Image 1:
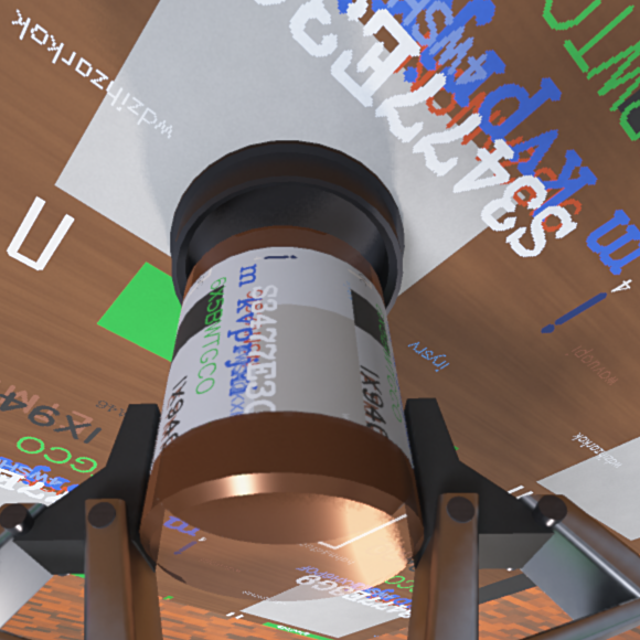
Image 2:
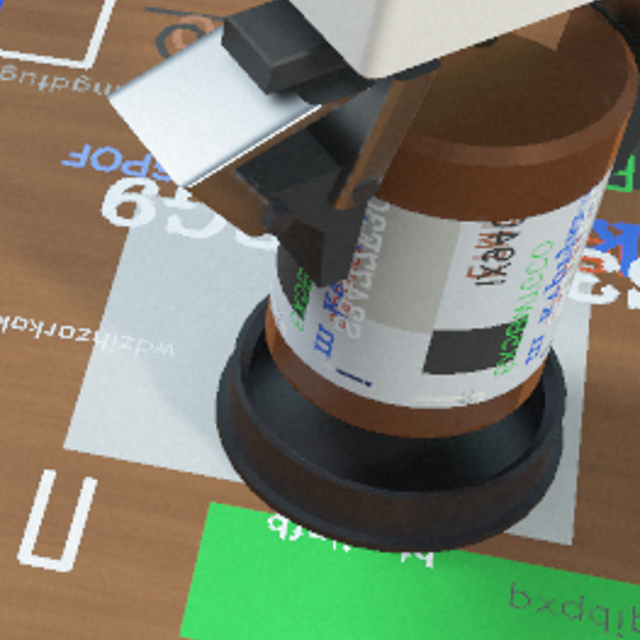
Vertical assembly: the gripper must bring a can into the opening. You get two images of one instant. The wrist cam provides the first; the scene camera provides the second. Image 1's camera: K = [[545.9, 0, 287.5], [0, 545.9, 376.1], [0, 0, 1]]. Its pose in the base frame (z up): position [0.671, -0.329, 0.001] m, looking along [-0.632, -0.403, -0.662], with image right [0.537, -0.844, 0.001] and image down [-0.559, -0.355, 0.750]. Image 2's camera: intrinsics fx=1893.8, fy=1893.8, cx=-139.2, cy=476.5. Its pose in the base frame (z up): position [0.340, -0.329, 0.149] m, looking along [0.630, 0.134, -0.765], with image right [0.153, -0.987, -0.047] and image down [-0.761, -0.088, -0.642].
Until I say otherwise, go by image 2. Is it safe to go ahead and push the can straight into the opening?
Yes. It's lined up and straight, so push it straight in.
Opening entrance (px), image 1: (287, 283)
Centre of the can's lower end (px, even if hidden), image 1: (283, 305)
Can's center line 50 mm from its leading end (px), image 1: (282, 477)
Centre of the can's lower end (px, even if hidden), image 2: (401, 342)
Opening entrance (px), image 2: (397, 373)
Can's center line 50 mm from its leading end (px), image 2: (455, 130)
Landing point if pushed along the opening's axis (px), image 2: (393, 375)
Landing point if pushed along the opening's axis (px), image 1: (283, 283)

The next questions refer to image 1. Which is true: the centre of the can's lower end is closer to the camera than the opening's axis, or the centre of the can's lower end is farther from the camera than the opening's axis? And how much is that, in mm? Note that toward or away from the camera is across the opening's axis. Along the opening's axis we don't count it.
0.0 mm

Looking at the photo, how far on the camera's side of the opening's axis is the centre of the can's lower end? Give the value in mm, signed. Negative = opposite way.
0.0

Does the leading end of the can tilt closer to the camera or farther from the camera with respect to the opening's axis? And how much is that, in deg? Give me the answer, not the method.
0 deg

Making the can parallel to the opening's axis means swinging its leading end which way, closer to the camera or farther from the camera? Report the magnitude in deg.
0 deg
